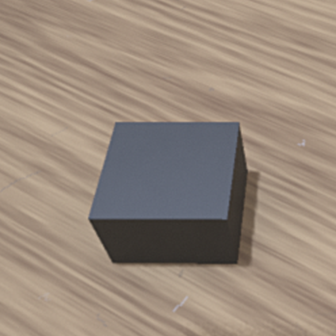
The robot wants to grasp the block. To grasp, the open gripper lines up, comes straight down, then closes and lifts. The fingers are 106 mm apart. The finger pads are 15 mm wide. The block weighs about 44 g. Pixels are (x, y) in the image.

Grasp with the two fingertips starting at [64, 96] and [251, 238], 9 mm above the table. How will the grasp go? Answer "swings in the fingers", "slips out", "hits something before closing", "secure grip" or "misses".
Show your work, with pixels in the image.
Way in: clear.
The fingers overlap it by 19 mm from their tips.
Width at the pads: 55 mm
Once gripped, the pads press on it about 10° from head-on.
Weight: about 44 g
Center of mass: [176, 192], 5 mm horizontally from the middle of where it's gripped
The pads can hold that.
Answer: secure grip
